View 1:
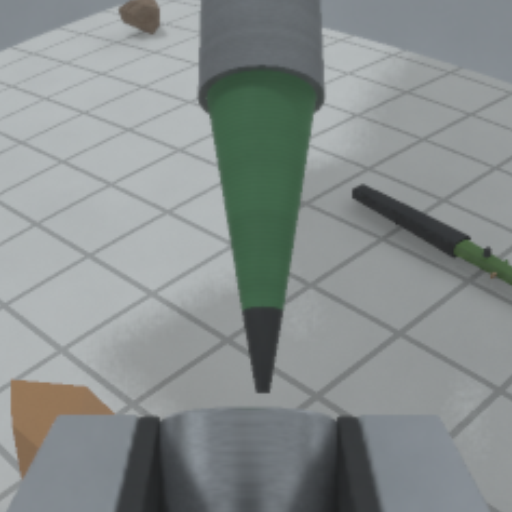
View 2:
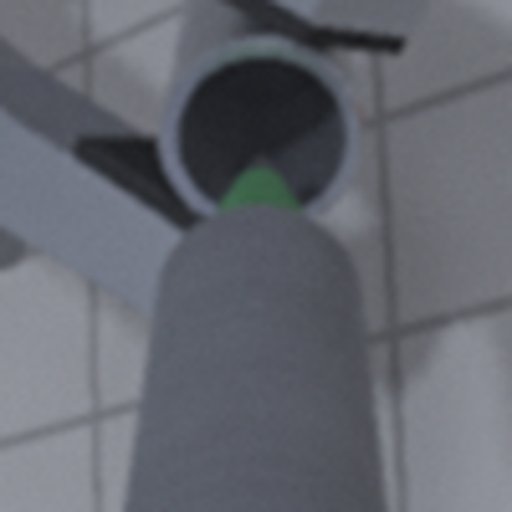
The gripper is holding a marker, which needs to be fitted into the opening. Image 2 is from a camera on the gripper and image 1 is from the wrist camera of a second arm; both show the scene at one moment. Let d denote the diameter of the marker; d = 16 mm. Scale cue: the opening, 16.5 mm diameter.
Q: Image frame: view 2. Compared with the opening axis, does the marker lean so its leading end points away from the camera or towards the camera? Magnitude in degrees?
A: 0°

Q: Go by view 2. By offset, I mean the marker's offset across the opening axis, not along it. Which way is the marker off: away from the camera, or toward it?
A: away
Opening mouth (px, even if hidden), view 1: [248, 420]
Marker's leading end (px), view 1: [262, 392]
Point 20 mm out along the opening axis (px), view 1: [248, 251]
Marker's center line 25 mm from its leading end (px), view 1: [262, 189]
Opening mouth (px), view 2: [261, 138]
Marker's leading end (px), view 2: [261, 165]
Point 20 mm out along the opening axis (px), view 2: [261, 199]
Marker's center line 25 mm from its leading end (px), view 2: [259, 249]
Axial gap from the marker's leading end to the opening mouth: 3.3 mm
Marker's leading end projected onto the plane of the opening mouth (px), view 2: [261, 155]
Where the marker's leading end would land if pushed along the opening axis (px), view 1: [262, 420]

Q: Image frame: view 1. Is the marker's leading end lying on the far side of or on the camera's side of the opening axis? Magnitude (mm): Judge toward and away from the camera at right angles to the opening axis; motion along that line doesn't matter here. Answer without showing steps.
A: 0.7 mm to the far side
